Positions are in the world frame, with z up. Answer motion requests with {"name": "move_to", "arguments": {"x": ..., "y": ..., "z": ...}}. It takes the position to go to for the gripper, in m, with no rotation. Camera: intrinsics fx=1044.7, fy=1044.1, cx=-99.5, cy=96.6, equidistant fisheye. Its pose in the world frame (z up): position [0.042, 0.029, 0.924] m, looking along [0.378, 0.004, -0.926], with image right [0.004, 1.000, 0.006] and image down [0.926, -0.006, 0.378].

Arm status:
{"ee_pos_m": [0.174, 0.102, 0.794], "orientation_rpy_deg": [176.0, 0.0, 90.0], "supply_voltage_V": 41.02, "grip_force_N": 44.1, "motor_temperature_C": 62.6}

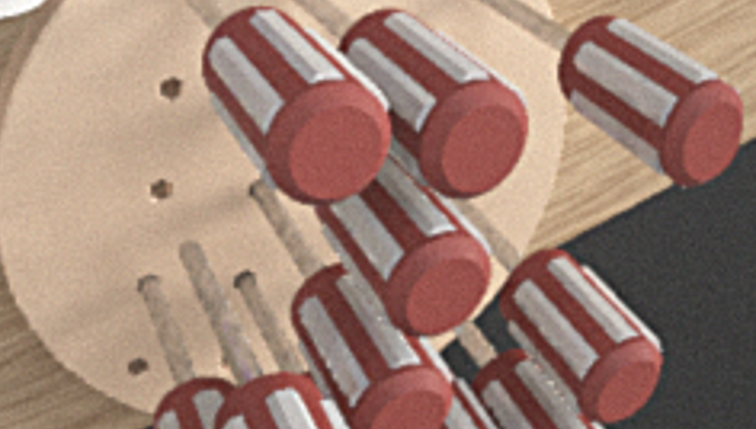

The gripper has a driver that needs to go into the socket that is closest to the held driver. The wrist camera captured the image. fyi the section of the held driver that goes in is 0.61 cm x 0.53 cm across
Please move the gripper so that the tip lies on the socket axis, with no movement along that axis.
{"name": "move_to", "arguments": {"x": 0.174, "y": 0.102, "z": 0.794}}

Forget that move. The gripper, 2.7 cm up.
{"name": "move_to", "arguments": {"x": 0.174, "y": 0.102, "z": 0.821}}
